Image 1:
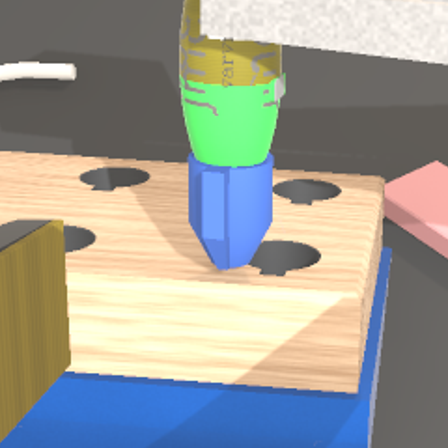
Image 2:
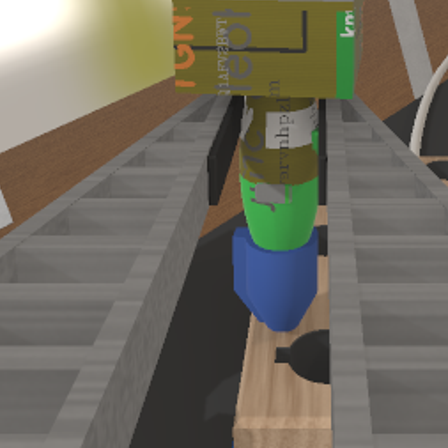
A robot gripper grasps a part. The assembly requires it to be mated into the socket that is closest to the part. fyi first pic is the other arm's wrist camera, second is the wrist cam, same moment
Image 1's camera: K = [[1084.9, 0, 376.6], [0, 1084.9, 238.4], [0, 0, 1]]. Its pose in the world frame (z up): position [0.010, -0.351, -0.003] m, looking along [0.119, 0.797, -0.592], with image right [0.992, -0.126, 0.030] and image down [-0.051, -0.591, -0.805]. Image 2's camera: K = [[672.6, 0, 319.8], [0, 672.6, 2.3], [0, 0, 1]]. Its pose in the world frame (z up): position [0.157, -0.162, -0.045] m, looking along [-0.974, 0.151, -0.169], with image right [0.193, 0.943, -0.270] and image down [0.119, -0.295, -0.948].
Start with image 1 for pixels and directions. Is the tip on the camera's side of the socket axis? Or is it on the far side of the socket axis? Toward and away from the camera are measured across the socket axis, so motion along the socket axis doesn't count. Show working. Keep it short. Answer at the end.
Image 1: tip at (230, 260), socket at (280, 254)
Image 2: tip at (282, 321), socket at (326, 355)
Let g be the gap along the axis, d the offset away from image 1's camera, and s the offset to the right in image 1
s ≈ -10.5 mm
In image 1 it looks -1.3 mm out along the axis: 0.93 g + 0.37 d + 0.01 s = -1.3
In image 2 it looks -10.6 mm across the axis (right is positive): 0.98 d + 0.17 s = -10.6
Solving: g = 2.3 mm, d = -9.0 mm
Answer: camera's side

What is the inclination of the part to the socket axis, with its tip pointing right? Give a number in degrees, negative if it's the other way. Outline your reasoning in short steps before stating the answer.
Tip at (230, 260)
30 mm back along its center line: (230, 121)
If it were straight, that would be at (230, 121)
The difference has a component of 0.0 px right
At about 5.05 px/mm, that's 0.0 / 5.05 = 0.0 mm
Its back end leans asin(0.0 / 30) = 0° that way
Answer: 0

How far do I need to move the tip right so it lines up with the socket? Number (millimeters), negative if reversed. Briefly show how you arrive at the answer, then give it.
Tip at (230, 260), socket at (280, 254)
Gap along the axis ≈ 2.3 mm
Pushed straight in, it lands at (230, 270)
Its miss has a component of 49.2 px left
Scale that way ≈ 4.69 px/mm
Offset = 49.2 / 4.69 = 10.5 mm
Answer: 10.5

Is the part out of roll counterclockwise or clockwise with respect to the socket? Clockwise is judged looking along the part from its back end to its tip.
clockwise
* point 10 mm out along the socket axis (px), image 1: (280, 211)
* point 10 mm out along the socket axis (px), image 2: (326, 315)
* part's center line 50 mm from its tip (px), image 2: (280, 123)
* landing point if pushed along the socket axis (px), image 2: (282, 329)

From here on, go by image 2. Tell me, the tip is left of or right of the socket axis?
left

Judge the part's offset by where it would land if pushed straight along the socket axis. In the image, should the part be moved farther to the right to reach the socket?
Yes
